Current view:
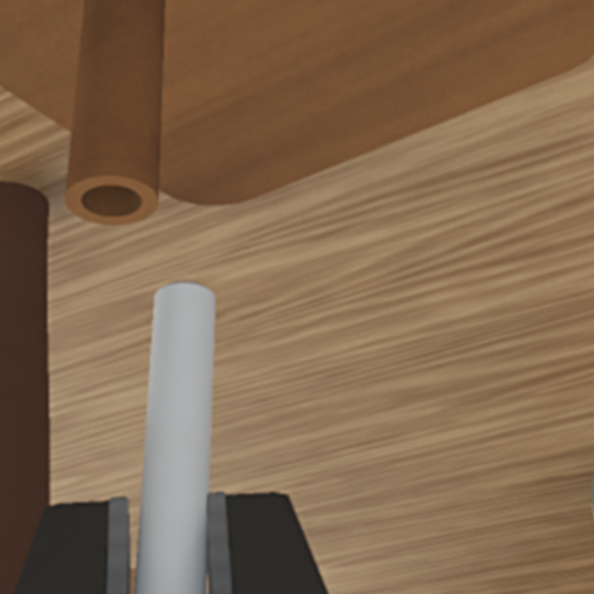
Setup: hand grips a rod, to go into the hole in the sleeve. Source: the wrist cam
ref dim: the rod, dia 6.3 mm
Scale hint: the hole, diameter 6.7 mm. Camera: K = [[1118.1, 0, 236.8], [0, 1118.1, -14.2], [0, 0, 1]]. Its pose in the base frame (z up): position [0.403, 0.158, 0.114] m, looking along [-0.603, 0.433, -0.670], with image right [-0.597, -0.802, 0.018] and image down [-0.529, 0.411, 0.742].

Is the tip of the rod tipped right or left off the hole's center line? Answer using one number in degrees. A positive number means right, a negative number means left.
2
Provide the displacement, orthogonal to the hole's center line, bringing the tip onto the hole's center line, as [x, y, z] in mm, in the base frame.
[5.1, 6.4, 0.0]
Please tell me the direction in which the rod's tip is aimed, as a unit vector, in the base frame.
[-0.02, -0.03, -1.00]
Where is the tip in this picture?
(185, 288)
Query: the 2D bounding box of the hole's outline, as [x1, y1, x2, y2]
[81, 185, 142, 217]
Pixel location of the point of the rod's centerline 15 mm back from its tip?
(178, 434)
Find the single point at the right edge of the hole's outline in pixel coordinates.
(142, 202)
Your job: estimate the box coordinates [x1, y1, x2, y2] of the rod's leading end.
[165, 279, 205, 298]
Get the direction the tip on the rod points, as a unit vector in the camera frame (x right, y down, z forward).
[0.02, -0.74, 0.67]
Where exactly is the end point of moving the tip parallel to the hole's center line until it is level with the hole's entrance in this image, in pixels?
(186, 201)
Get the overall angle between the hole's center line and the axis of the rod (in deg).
2
